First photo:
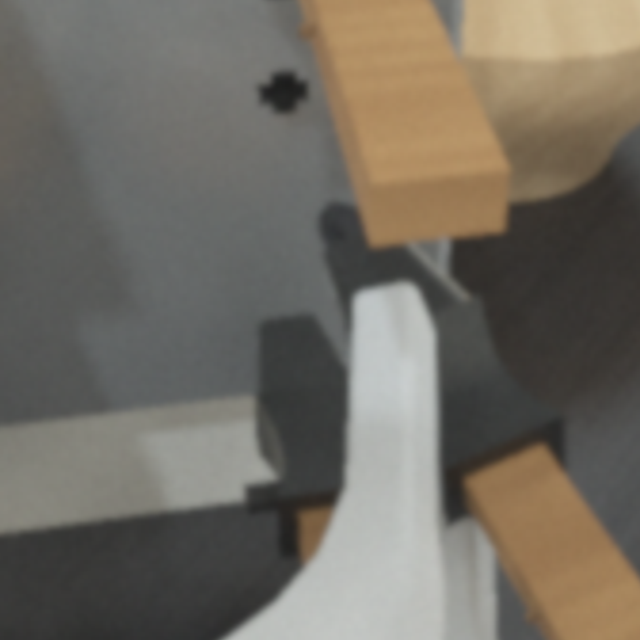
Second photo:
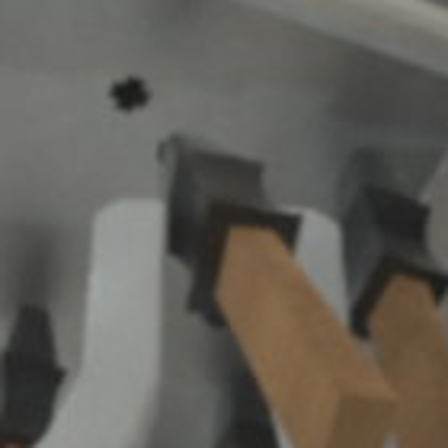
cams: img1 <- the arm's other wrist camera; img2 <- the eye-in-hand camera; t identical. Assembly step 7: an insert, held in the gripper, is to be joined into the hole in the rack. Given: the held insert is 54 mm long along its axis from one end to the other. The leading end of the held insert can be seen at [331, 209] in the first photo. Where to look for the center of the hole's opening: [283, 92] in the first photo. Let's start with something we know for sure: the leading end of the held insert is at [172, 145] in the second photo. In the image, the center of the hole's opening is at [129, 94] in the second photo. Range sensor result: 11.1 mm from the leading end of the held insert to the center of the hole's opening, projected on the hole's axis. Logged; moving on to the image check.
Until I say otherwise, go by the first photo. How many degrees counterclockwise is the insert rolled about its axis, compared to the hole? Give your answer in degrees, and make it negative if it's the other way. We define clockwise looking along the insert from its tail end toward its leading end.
9
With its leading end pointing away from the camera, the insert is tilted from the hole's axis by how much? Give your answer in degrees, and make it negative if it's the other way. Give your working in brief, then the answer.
If it were straight, the insert would be seen about 40° from end-on
It's seen about 49° from end-on
Its tail end leans 49 - 40 = 9° away from the camera, so its leading end points toward the camera
=> -9
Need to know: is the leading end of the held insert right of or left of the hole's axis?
right
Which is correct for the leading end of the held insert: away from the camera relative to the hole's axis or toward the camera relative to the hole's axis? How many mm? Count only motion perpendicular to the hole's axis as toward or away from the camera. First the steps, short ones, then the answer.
The first photo: leading end at [331, 209], hole at [283, 92]
The second photo: leading end at [172, 145], hole at [129, 94]
Let g be the gap along the axis, d the offset away from the first photo's camera, and s the offset to the right in the first photo
s ≈ 1.0 mm
In the first photo it looks 9.6 mm out along the axis: 0.57 g + 0.82 d - 0.01 s = 9.6
In the second photo it looks 4.1 mm across the axis (right is positive): 0.99 d + 0.15 s = 4.1
Solving: g = 11.1 mm, d = 4.0 mm
=> away, 4.0 mm
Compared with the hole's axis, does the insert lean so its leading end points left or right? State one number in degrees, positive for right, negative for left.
-13
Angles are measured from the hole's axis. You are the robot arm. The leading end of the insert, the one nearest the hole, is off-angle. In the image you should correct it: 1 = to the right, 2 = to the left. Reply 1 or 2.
1
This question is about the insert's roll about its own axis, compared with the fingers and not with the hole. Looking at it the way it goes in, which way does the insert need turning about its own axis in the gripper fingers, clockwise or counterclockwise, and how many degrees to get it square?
8° counterclockwise
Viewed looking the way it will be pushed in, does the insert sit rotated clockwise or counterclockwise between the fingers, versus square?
clockwise
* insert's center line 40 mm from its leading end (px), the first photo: [598, 619]
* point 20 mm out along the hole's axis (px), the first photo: [328, 248]
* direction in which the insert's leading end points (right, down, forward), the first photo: [-0.41, -0.67, 0.63]
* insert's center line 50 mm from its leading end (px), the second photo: [332, 408]
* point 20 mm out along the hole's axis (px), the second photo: [130, 199]
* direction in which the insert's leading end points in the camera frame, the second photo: [-0.17, -0.33, 0.93]
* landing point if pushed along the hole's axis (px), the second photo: [169, 91]
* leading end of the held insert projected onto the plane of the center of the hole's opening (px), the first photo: [307, 127]
